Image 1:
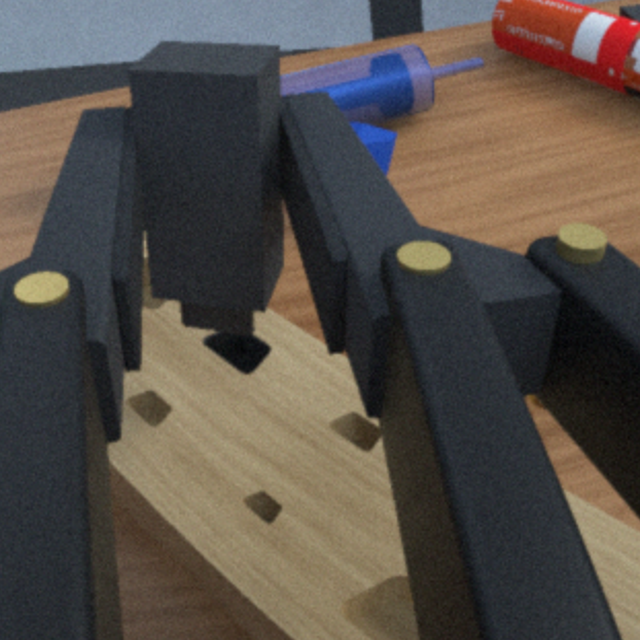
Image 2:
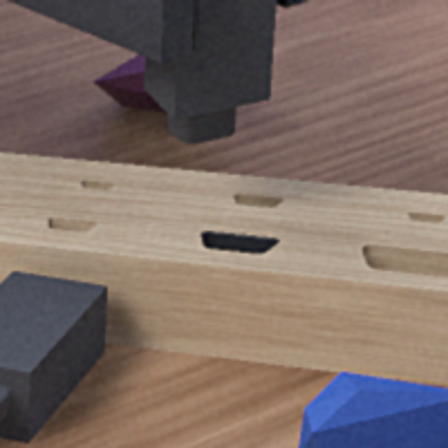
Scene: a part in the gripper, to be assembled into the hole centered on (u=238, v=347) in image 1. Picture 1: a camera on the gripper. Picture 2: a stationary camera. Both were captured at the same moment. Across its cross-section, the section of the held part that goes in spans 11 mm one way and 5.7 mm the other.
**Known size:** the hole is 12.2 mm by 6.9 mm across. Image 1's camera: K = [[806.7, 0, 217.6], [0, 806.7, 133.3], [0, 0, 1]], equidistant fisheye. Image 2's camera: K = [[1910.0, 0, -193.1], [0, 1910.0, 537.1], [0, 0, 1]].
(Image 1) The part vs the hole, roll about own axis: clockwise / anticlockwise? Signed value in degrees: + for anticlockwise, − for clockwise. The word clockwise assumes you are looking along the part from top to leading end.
35
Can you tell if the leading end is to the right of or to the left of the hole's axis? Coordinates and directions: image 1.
left
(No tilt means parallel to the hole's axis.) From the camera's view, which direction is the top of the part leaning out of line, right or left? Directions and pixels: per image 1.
Right
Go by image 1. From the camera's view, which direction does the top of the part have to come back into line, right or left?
Left
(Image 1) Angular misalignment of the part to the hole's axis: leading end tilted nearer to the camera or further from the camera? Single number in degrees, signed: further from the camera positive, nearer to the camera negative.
-4
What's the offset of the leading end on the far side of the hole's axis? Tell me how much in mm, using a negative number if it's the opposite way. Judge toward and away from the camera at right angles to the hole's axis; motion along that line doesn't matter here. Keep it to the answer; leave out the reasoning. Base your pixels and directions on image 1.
-10.0
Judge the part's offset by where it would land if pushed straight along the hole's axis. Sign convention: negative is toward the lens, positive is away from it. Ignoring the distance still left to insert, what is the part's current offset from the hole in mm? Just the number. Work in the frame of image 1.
-10.0
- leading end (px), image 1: (222, 320)
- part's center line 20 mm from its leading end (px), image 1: (214, 201)
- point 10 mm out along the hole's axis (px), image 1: (229, 303)
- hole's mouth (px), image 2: (237, 242)
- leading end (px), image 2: (204, 133)
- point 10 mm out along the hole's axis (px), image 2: (242, 184)
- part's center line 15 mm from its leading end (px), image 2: (208, 47)
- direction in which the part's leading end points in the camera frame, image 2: [0.09, 0.77, 0.63]
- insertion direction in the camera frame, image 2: [0.04, 0.85, 0.52]
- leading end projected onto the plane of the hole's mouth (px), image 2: (198, 222)
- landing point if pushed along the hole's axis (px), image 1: (237, 390)
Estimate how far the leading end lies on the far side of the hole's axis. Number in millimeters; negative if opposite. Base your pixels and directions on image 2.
7.8
